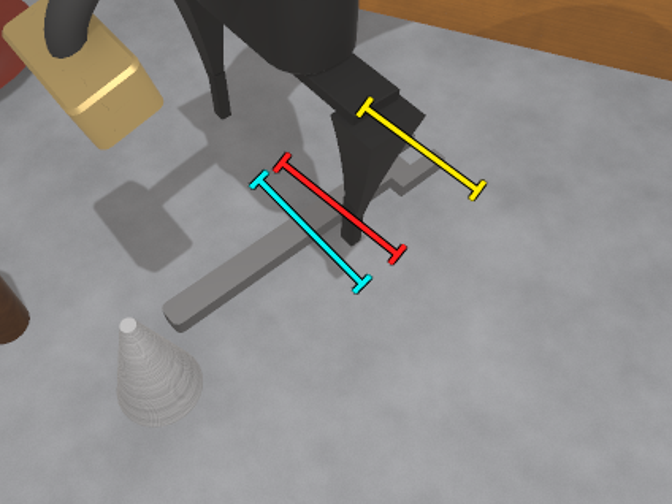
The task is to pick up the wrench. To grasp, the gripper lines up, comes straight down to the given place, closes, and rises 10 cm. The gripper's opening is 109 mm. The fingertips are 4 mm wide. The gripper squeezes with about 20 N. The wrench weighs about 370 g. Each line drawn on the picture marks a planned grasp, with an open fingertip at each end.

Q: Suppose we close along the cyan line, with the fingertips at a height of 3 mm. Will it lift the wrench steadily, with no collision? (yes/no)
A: yes
